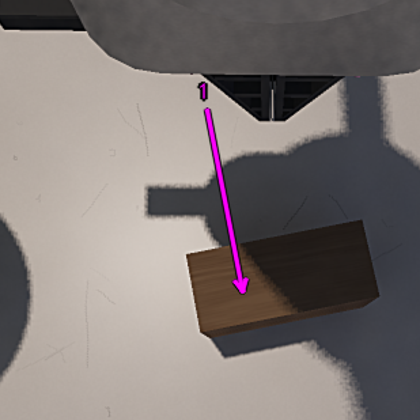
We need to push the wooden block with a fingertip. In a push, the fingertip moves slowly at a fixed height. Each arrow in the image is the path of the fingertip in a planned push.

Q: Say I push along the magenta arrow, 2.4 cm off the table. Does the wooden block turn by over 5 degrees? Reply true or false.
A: true
